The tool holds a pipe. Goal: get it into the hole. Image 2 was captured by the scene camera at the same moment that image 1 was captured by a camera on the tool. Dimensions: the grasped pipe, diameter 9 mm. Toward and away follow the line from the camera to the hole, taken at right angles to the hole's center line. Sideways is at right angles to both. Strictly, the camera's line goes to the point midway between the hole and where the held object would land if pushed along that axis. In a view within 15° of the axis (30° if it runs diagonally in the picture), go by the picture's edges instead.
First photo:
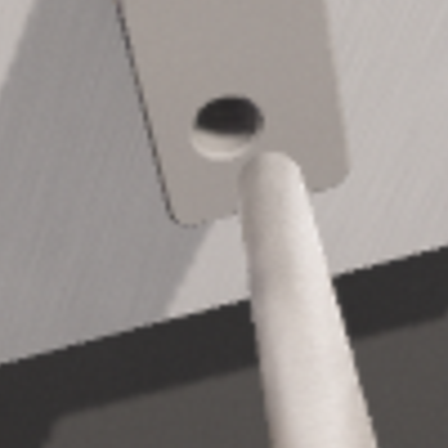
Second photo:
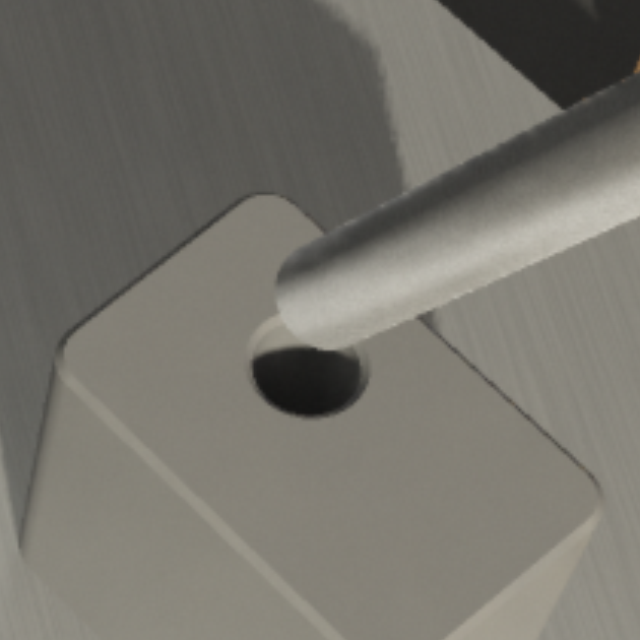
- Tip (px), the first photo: [269, 185]
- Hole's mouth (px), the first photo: [226, 128]
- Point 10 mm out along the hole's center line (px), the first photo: [238, 169]
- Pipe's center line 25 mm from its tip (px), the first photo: [279, 234]
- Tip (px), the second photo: [325, 296]
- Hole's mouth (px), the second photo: [307, 363]
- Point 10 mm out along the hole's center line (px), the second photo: [326, 306]
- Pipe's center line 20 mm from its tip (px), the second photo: [449, 236]
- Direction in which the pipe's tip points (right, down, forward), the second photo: [-0.27, 0.15, 0.95]
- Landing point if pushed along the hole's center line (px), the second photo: [292, 397]
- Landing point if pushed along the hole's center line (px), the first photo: [247, 113]

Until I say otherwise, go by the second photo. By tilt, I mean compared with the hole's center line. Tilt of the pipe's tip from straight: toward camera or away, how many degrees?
Away, 9°

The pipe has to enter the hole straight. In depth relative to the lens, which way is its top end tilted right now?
Toward the lens

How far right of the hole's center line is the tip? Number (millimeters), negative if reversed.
0

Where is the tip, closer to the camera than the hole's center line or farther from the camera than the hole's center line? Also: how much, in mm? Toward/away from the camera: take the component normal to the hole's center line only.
4 mm closer

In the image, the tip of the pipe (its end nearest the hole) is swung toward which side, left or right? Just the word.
left

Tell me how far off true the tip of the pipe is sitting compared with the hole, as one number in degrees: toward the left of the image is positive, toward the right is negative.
22°
